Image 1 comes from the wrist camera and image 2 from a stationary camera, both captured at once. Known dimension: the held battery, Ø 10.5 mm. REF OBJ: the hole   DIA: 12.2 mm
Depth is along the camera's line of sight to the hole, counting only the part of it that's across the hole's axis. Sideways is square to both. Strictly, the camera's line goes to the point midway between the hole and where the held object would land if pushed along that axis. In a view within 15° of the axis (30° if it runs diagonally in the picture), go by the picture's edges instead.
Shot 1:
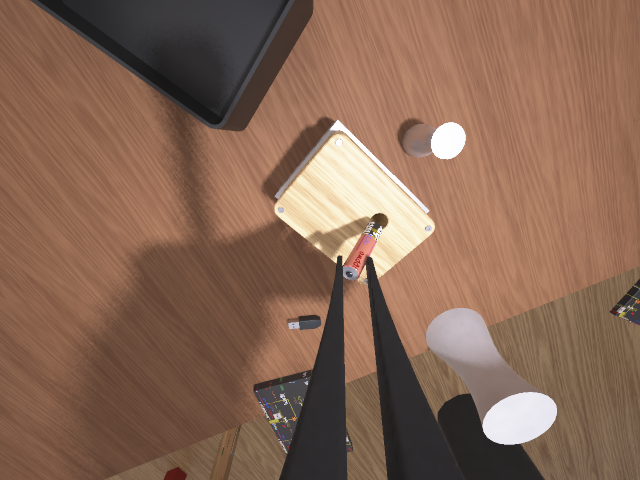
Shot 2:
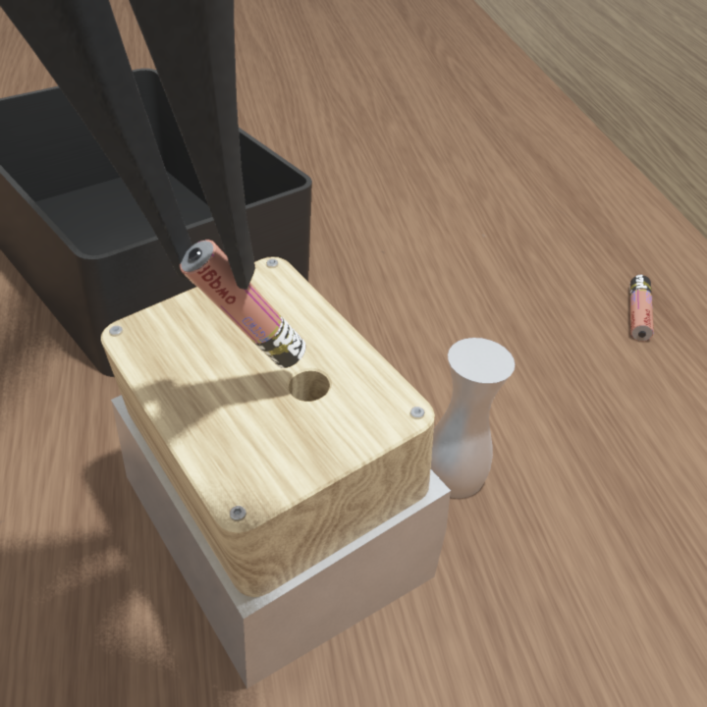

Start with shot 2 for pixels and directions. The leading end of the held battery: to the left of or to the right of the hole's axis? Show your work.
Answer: Tip at (290, 353), hole at (309, 384)
Gap along the axis ≈ 12.0 mm
Pushed straight in, it lands at (294, 381)
Its miss has a component of 14.5 px to the left
Scale that way ≈ 3.42 px/mm
Offset = 14.5 / 3.42 = 4.2 mm
=> Left
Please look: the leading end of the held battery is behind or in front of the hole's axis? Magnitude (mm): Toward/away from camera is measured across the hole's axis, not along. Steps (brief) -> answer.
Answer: Shot 2: tip at (290, 353), hole at (309, 384)
Shot 1: tip at (374, 228), hole at (379, 222)
Let g be the gap along the axis, d the offset away from shot 2's camera, and s the offset to the right in shot 2
s ≈ -4.2 mm
In shot 2 it looks 9.3 mm out along the axis: 0.67 g + 0.74 d + 0.01 s = 9.3
In shot 1 it looks 2.9 mm out along the axis: 0.39 g - 0.92 d + 0.04 s = 2.9
Solving: g = 12.0 mm, d = 1.8 mm
=> Behind, 1.8 mm
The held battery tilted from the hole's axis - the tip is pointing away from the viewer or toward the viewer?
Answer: Away
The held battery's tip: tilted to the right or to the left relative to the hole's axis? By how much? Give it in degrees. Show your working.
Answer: Tip at (290, 353)
30 mm back along its center line: (229, 290)
If it were straight, that would be at (280, 270)
The difference has a component of 52.2 px to the left
At about 3.95 px/mm, that's 52.2 / 3.95 = 13.2 mm
Its back end leans asin(13.2 / 30) = 26° that way, so its tip points to the right
=> Right, 26°
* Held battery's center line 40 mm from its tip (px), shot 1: (352, 268)
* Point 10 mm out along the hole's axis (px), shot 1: (381, 227)
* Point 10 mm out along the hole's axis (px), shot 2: (306, 360)
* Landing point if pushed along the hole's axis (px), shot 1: (372, 221)
